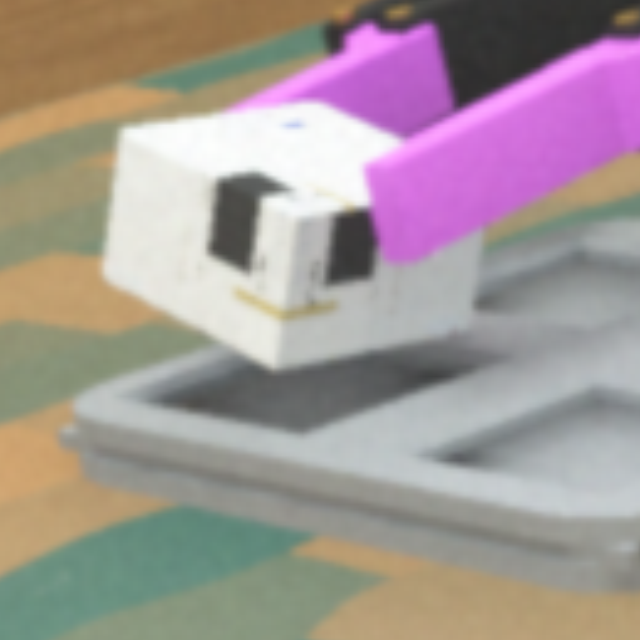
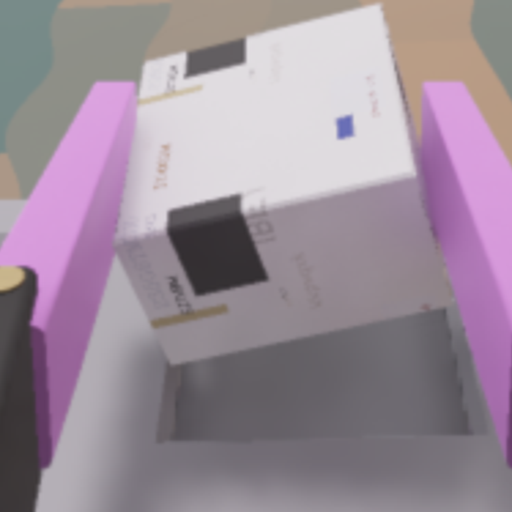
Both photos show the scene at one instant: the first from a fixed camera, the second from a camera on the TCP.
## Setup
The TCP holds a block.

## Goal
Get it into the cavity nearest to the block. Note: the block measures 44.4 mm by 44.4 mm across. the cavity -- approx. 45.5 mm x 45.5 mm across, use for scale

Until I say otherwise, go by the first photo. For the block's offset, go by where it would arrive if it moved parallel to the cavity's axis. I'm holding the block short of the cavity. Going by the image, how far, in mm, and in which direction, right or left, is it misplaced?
3.1 mm, left
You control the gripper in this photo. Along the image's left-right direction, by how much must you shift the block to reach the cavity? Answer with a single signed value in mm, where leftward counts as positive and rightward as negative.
-3.1 mm
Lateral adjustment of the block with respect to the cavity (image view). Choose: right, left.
Right
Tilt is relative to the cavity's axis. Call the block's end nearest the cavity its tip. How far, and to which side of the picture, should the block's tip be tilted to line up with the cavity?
14° to the right
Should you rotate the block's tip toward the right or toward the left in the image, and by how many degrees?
Toward the right, 14°
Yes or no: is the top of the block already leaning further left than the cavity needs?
no
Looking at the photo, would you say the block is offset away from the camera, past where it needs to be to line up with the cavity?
No
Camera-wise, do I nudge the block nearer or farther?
farther
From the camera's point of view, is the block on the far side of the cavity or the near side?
The near side
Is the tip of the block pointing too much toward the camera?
No
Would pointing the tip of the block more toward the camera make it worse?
No
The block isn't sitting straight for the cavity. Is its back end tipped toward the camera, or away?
Toward
